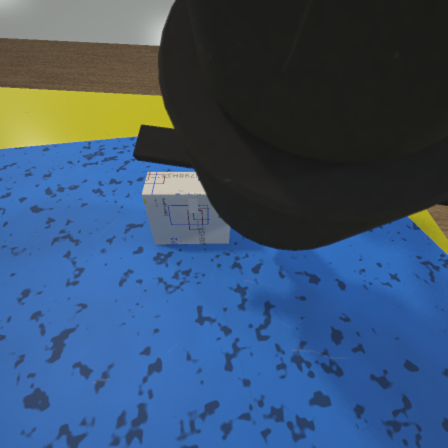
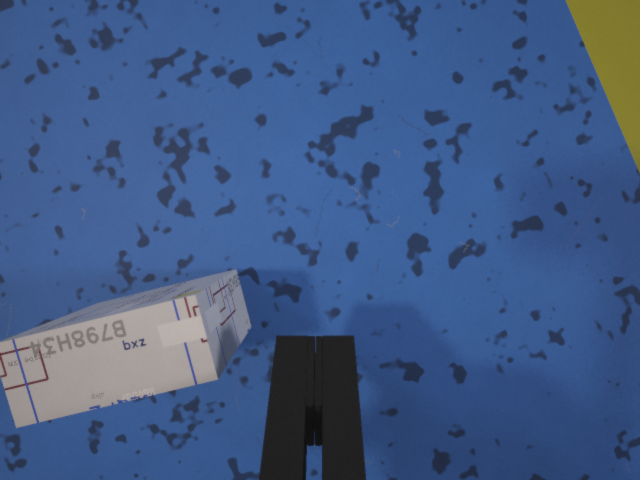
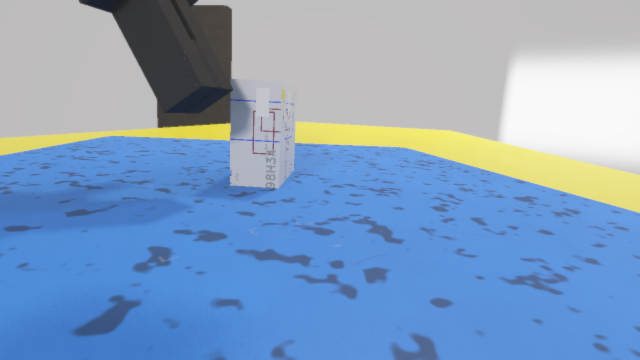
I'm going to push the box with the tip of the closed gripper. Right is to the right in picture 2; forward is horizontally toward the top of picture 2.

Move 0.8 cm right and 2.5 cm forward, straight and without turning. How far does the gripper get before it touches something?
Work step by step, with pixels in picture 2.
Path of the gripper's tip: (315, 357) to (339, 282)
Height above the table: 4.3 cm to 4.3 cm
Nothing is in the way.
Answer: All the way
